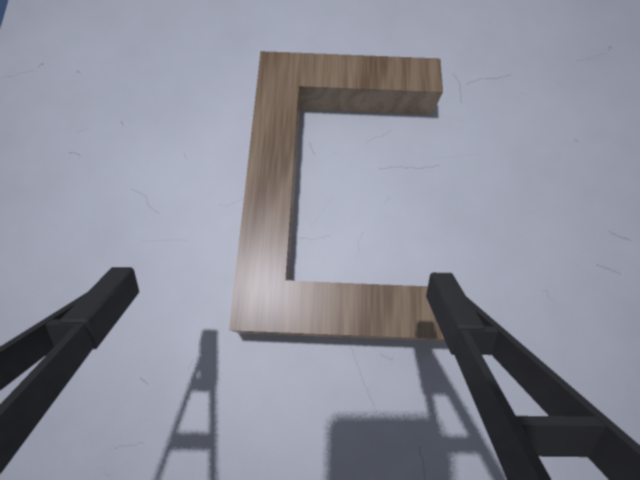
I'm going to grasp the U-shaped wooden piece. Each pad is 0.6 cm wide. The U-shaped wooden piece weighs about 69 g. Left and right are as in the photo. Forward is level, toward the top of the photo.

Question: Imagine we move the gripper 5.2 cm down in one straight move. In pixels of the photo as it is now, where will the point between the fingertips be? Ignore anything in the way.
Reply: [293, 306]

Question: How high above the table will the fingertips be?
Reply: 1.2 cm

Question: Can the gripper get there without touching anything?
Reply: No.
